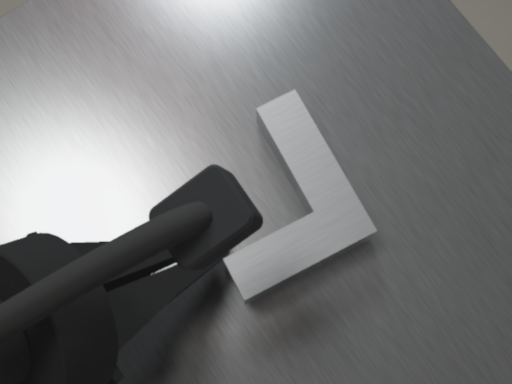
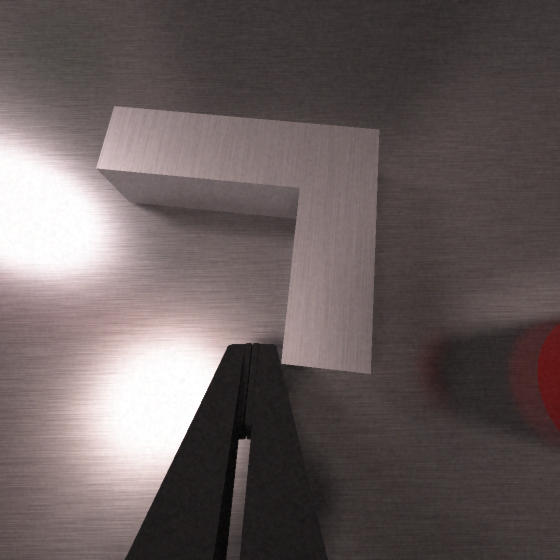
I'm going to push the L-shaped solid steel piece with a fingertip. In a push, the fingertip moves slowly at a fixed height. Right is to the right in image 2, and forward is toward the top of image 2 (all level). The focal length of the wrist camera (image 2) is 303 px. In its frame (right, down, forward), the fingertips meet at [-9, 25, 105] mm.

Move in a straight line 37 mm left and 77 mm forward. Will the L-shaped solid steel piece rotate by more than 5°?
Yes.
